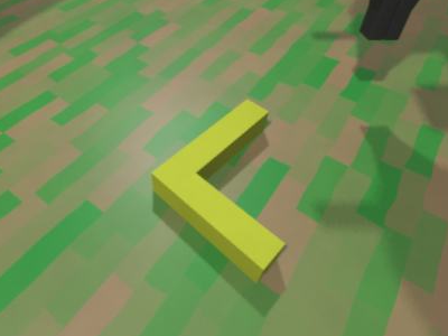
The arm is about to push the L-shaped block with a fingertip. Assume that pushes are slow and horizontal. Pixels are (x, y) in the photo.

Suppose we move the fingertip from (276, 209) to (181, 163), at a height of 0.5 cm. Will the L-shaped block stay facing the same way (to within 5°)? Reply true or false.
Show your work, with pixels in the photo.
In the photo, it goes mostly left.
The center of mass is at (217, 176).
The push's line passes through the center of mass.
Pushing left, through the center of mass, slides it with almost no turn.
Answer: true
